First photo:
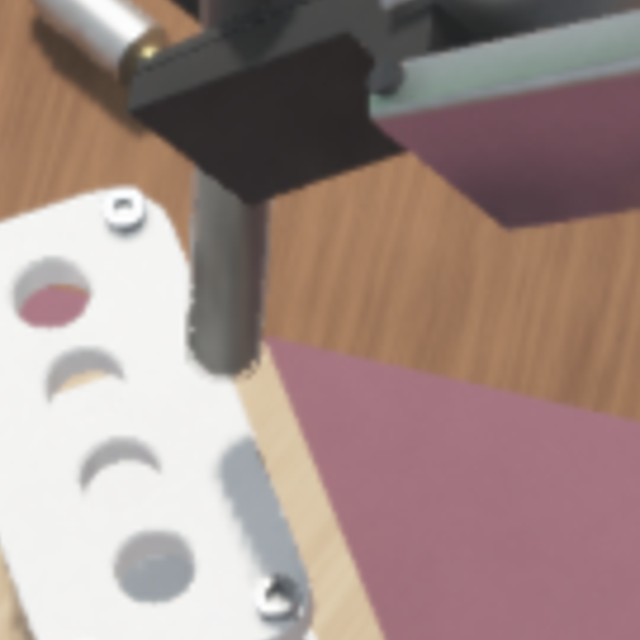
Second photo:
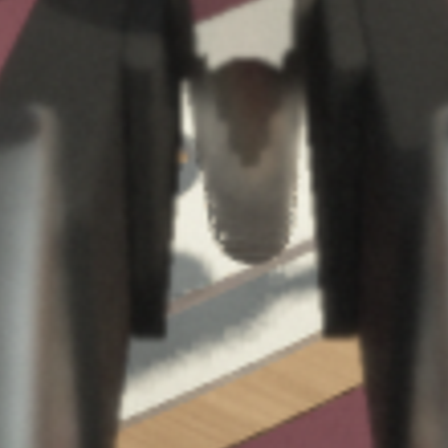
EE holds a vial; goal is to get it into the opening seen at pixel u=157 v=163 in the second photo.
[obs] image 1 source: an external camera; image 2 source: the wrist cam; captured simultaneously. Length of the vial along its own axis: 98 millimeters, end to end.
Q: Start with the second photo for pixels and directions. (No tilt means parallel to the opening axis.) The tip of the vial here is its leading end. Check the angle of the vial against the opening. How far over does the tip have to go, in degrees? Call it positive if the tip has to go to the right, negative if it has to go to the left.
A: -2°
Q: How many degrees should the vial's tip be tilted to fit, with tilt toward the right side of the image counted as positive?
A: -2°
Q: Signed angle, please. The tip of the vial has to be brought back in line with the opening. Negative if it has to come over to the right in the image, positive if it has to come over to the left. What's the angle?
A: 2°
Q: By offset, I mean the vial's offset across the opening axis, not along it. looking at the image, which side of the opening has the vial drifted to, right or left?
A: right
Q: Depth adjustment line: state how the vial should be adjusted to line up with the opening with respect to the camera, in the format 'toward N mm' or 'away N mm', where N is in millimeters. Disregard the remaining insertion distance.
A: away 16 mm
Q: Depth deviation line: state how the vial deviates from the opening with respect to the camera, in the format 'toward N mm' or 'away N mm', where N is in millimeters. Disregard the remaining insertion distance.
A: toward 16 mm
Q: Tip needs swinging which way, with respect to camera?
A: Toward the camera.
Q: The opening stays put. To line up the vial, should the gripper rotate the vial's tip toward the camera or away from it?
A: Rotate the tip 11° toward the camera.
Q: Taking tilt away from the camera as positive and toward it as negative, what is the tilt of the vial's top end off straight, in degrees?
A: -11°
